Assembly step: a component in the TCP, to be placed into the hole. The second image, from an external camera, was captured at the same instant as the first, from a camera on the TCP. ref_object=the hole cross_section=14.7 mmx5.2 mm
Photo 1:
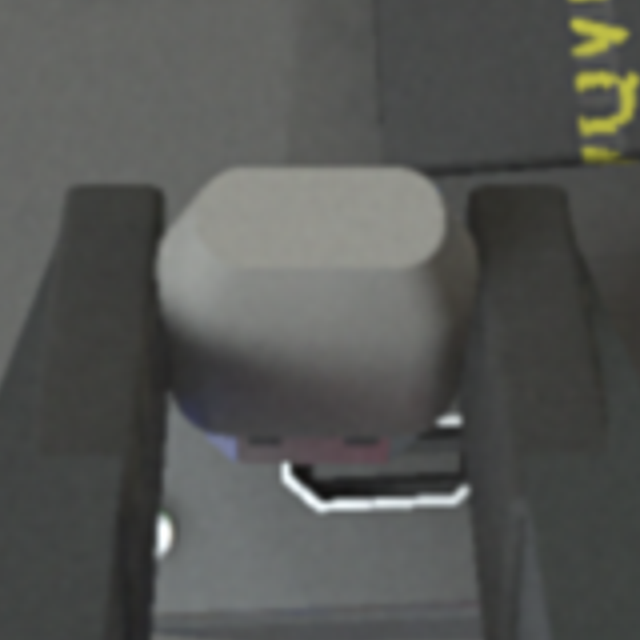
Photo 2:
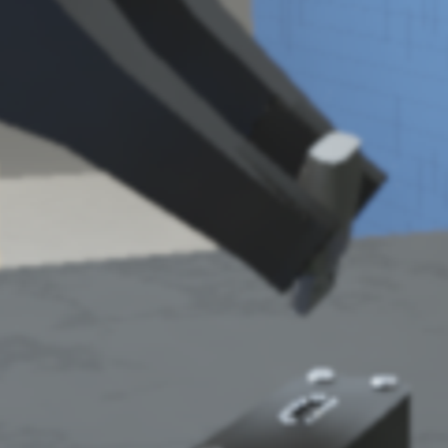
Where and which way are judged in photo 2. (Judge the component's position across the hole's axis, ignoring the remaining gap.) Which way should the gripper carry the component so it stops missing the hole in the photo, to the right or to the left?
It should carry it to the left.

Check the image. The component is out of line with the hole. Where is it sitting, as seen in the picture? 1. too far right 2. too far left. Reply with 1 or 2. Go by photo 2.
1

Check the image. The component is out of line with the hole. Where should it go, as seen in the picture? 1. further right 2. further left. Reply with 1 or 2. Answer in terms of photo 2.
2

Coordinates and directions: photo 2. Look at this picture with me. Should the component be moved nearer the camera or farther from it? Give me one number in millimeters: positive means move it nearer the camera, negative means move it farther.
+1.7 mm

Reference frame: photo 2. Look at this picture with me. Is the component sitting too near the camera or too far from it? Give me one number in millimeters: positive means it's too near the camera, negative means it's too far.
-1.7 mm

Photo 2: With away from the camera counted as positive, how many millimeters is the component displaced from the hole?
1.7 mm

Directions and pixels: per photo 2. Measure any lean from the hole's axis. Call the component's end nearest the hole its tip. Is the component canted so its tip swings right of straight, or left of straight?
Left

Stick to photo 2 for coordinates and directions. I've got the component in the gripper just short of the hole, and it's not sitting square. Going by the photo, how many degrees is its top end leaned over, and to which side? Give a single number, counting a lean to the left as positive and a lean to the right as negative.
-9°

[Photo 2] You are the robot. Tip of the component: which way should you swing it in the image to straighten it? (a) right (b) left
a

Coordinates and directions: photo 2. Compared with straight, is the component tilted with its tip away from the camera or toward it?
It's tilted with its tip away from the camera.

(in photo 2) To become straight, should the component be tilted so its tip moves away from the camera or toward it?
It should be tilted so its tip moves toward the camera.
